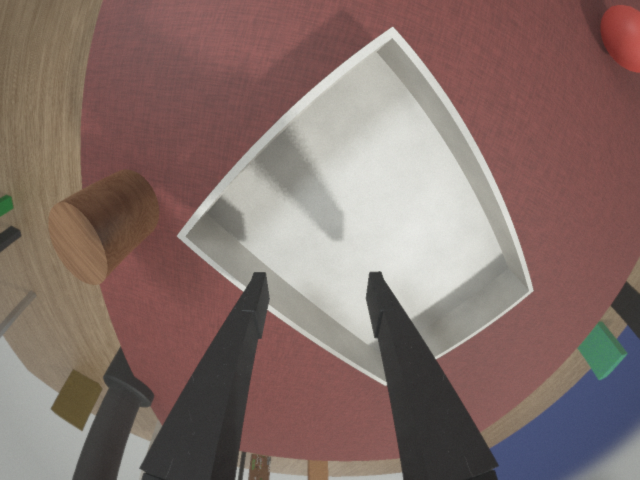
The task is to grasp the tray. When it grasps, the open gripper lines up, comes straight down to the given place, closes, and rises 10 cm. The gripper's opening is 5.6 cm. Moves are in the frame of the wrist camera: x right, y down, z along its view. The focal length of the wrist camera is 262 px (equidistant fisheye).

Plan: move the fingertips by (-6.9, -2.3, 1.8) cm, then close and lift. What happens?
It's held firmly, and lifts cleanly.

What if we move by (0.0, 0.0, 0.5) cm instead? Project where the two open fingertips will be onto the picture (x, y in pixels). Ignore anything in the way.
(269, 284) and (365, 284)

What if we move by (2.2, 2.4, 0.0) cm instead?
(307, 327) and (401, 323)

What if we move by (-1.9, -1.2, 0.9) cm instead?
(239, 262) and (332, 263)
